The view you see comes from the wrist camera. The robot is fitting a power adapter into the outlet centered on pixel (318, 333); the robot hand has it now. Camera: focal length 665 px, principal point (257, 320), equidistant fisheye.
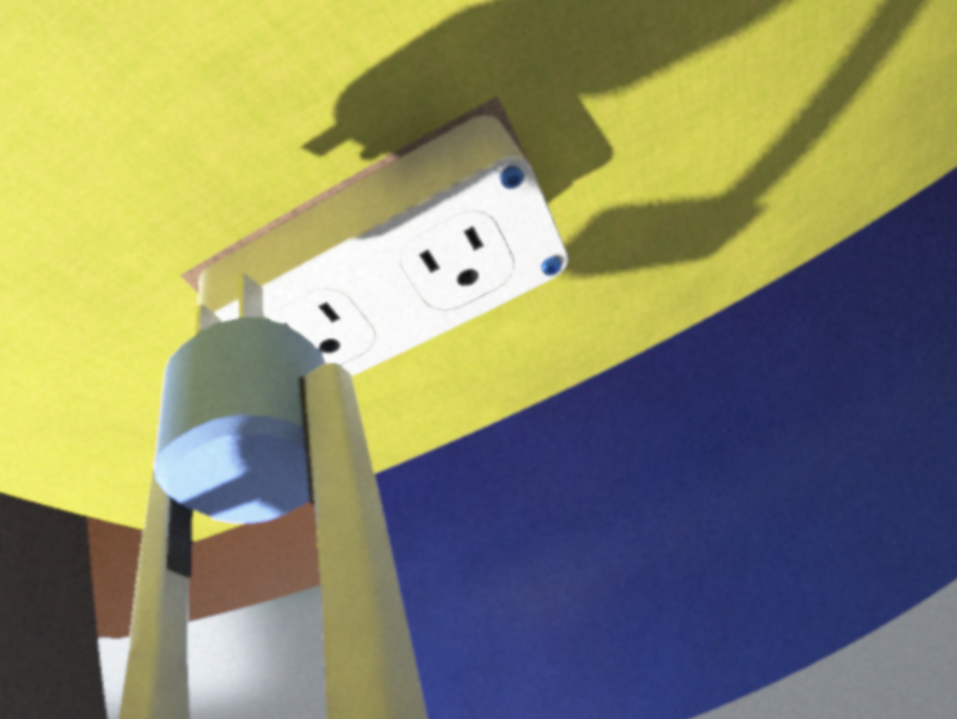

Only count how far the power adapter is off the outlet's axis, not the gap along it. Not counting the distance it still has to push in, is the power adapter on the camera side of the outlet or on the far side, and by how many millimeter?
On the camera side, 29.0 mm.

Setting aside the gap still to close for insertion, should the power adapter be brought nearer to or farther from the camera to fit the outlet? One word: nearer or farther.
farther

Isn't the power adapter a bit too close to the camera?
Yes

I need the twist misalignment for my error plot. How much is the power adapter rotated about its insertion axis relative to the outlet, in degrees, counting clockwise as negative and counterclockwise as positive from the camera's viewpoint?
8°

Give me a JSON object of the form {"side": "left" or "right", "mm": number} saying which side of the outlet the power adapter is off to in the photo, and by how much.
{"side": "left", "mm": 17.2}
